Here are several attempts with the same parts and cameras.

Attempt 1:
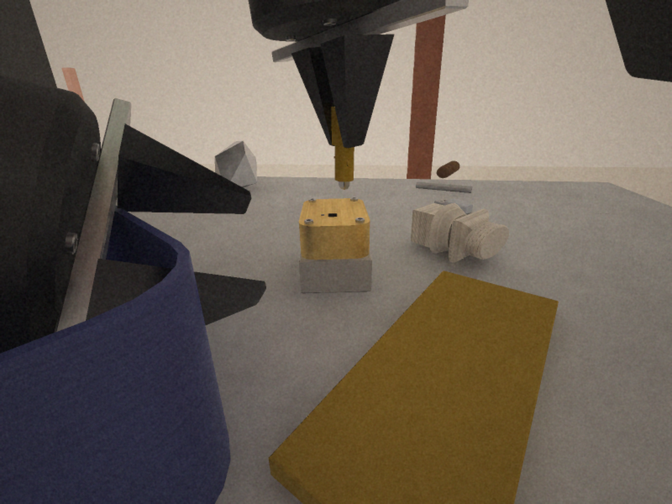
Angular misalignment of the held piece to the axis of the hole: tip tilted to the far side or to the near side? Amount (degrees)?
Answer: Far side, 1°

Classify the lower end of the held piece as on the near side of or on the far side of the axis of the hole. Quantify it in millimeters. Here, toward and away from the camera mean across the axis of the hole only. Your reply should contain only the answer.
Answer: Near side, 3 mm

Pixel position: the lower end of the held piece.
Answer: [344, 188]

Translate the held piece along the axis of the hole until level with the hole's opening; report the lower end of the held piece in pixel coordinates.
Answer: [344, 216]

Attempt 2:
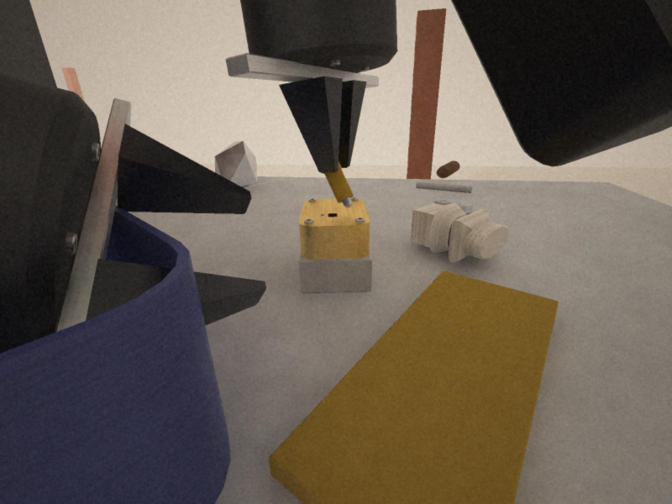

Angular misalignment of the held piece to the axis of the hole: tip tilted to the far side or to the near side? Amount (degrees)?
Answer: Near side, 25°

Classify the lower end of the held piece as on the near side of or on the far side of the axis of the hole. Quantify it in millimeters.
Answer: Near side, 1 mm

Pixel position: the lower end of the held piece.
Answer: [349, 207]

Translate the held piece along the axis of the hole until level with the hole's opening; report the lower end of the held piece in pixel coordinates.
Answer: [349, 215]

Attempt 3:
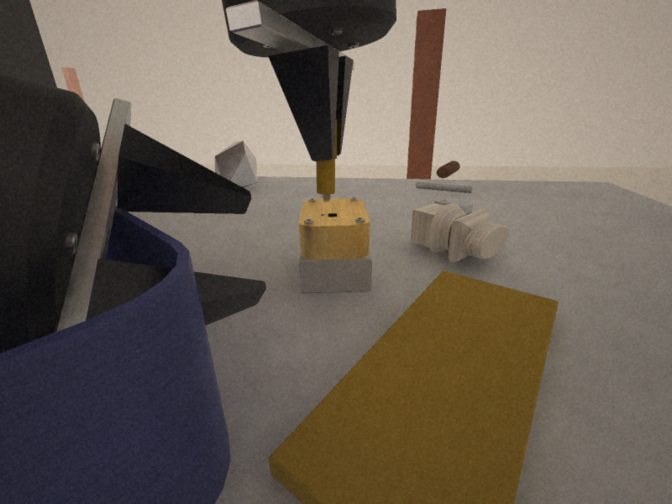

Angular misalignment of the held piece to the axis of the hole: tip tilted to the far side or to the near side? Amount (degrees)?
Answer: 0°

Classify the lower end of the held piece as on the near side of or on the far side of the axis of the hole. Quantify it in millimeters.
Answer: Near side, 8 mm

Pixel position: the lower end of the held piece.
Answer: [325, 201]

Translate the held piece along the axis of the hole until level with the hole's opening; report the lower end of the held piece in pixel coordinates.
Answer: [326, 219]

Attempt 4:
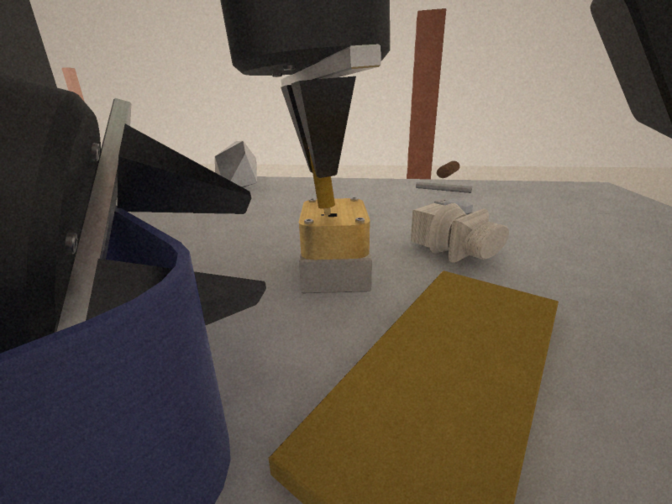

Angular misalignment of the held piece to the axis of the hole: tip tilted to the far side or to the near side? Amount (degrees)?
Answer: 0°

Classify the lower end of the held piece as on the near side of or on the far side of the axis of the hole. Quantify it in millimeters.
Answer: Near side, 1 mm

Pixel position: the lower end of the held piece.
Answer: [328, 214]

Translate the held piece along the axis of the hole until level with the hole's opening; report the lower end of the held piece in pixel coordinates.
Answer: [328, 215]

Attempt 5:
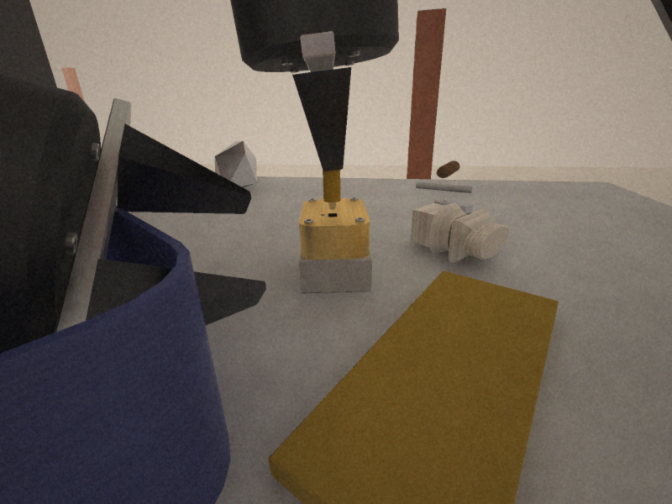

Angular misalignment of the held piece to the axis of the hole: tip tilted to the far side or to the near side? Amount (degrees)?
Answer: 0°

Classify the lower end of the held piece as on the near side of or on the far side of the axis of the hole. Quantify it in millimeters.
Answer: 0 mm

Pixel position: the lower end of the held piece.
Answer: [332, 208]

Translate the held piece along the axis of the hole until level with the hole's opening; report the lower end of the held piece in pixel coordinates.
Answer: [332, 215]

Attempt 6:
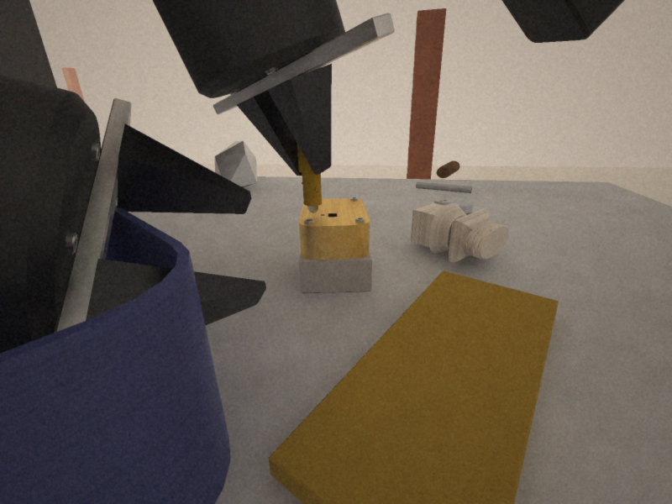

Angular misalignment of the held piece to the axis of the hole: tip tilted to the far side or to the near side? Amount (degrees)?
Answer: 0°

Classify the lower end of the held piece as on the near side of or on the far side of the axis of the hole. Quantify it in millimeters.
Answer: Far side, 1 mm

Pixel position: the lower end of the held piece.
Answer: [313, 212]

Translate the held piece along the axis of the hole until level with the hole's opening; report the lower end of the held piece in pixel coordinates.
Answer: [313, 215]

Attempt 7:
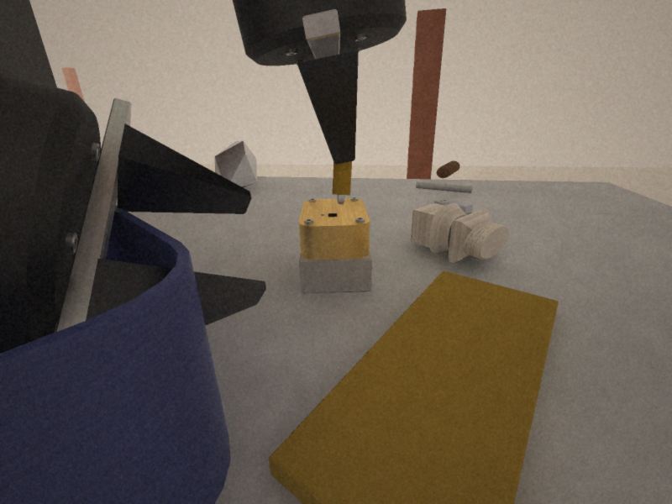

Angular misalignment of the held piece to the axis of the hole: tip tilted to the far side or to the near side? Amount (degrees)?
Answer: Near side, 14°

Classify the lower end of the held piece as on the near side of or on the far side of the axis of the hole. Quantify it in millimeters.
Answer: Near side, 11 mm

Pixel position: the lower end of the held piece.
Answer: [340, 204]

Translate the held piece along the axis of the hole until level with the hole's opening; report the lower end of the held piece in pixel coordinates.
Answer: [341, 221]

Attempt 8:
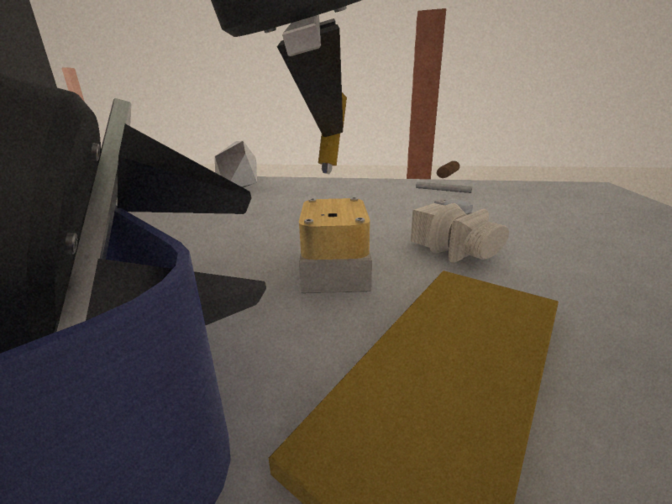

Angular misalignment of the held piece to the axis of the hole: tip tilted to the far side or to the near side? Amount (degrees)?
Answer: Near side, 18°

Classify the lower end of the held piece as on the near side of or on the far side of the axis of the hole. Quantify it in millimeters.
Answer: Near side, 4 mm

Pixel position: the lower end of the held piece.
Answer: [326, 173]

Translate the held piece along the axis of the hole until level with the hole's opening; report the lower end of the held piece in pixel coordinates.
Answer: [327, 217]
